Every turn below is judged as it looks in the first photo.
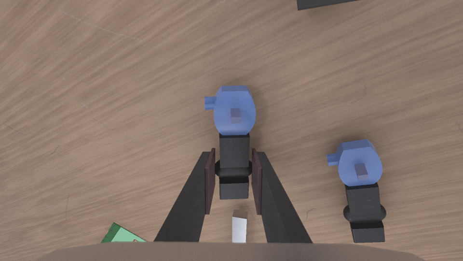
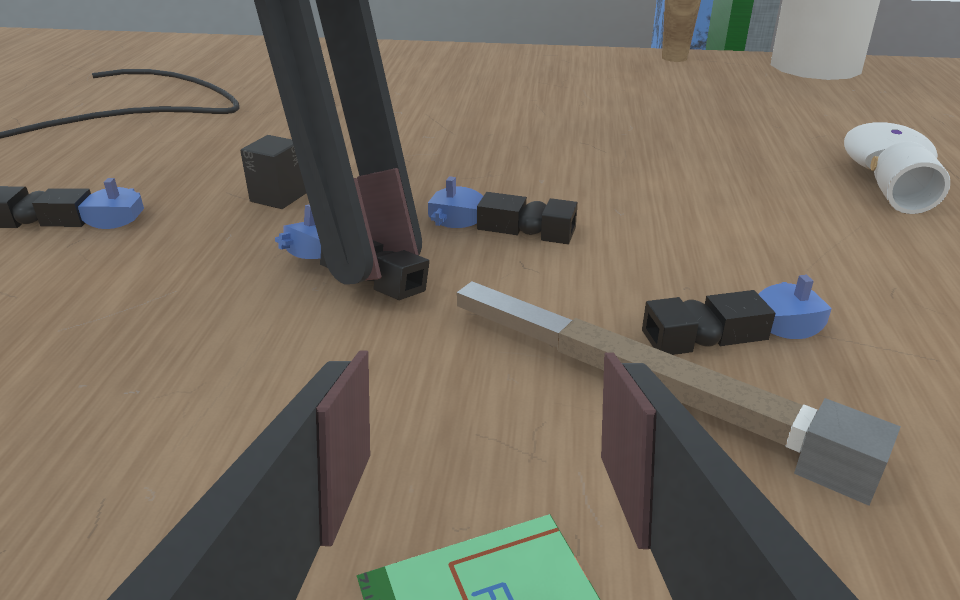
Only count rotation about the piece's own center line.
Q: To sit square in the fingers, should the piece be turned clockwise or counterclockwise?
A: clockwise
